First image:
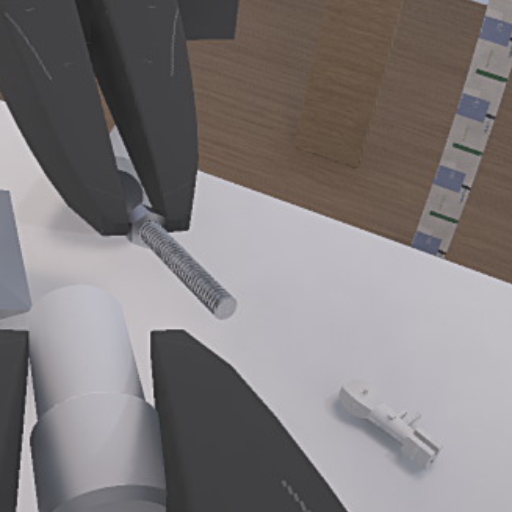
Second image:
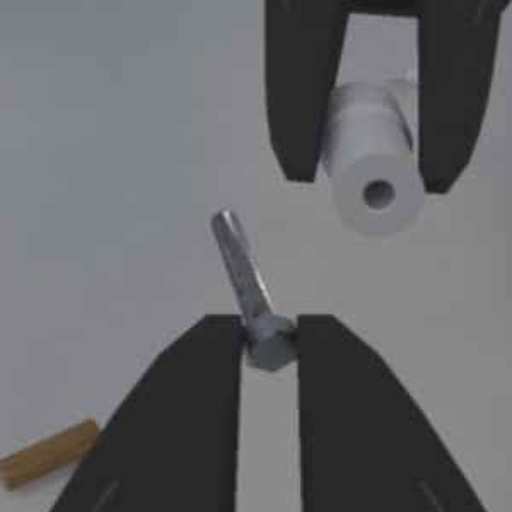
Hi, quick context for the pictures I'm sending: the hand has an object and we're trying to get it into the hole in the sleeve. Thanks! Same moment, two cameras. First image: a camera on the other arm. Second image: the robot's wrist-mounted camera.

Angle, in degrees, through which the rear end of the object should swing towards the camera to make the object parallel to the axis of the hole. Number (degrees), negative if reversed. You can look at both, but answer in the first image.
+4

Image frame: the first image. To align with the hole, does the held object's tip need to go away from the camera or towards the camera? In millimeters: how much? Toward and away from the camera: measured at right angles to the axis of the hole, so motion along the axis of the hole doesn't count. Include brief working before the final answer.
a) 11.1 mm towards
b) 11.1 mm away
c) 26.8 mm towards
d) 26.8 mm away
The first image: tip at (226, 309), hole at (74, 322)
The second image: tip at (223, 220), hole at (379, 196)
Let g be the gap along the axis, d the offset away from the first image's camera, and s the offset to the right in the first image
s ≈ 26.0 mm
In the first image it looks -3.0 mm out along the axis: 0.7 g - 0.71 d + 0.09 s = -3.0
In the second image it looks -3.1 mm out along the axis: 0.41 g + 0.76 d - 0.5 s = -3.1
Solving: g = 3.6 mm, d = 11.1 mm
Answer: a

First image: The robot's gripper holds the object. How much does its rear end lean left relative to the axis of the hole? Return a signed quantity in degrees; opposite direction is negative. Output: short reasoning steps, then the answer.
Tip at (226, 309)
30 mm back along its center line: (153, 234)
If it were straight, that would be at (187, 212)
The difference has a component of 39.7 px left
At about 4.8 px/mm, that's 39.7 / 4.8 = 8.3 mm
Its rear end leans asin(8.3 / 30) = 16° that way, so its tip points right
Answer: +16
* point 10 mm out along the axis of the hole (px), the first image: (67, 283)
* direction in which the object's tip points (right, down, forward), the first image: [0.38, 0.38, -0.84]
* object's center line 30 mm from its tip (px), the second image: (263, 326)
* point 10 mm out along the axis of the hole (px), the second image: (385, 219)
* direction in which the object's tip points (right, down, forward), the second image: [-0.23, -0.47, 0.85]
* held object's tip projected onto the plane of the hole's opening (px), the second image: (224, 212)
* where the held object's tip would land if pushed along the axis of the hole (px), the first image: (231, 322)
